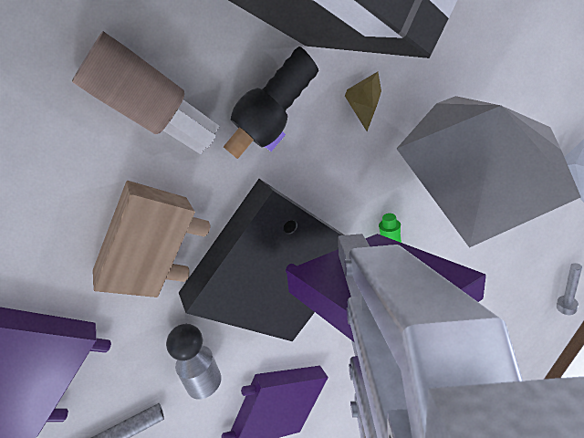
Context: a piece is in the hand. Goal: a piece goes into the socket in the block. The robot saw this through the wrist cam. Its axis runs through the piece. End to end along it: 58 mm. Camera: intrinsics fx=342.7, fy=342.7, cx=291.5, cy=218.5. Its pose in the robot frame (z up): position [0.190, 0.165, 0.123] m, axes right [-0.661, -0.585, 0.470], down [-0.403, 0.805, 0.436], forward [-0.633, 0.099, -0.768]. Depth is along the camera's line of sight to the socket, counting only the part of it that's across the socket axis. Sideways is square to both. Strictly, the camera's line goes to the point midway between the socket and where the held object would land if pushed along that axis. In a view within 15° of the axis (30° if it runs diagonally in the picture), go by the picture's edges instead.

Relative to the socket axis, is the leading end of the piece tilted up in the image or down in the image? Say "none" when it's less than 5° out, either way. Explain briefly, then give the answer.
Leading end at x=324, y=254
10 mm back along its center line: x=339, y=262
If it were straight, that would be at x=337, y=266
The difference has a component of 4.6 px up in the image
At about 2.36 px/mm, that's 4.6 / 2.36 = 1.9 mm
Its rear end leans asin(1.9 / 10) = 11° that way, so its leading end points down in the image
Answer: down
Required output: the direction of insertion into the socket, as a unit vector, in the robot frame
[0.00, 0.00, -1.00]
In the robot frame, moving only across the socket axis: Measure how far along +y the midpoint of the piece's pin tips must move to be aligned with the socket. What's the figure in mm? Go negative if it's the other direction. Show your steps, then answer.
Move down in the image ≈ -1.6 mm, along [0.16, 0.99, 0.00]
Move farther from the camera ≈ -2.4 mm, along [-0.99, 0.16, 0.00]
y: -1.6 × 0.99 + -2.4 × 0.16 = -2.0 mm
Answer: -2.0
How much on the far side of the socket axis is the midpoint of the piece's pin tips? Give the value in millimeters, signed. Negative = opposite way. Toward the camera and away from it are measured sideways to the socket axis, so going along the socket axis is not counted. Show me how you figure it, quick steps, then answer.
Leading end at x=324, y=254, socket at x=317, y=242
Gap along the axis ≈ 5.9 mm
Pushed straight in, it lands at x=317, y=248
Its miss has a component of 3.7 px farther from the camera
Scale that way ≈ 1.53 px/mm
Offset = 3.7 / 1.53 = 2.4 mm
Answer: 2.4
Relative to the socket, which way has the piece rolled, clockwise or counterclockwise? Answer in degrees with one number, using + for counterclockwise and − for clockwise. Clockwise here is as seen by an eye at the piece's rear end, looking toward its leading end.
41
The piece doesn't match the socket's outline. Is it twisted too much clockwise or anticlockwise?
anticlockwise
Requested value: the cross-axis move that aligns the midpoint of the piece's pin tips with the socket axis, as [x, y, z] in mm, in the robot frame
[2.1, -2.0, 0.0]
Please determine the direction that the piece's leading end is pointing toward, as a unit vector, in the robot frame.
[-0.05, 0.20, -0.98]
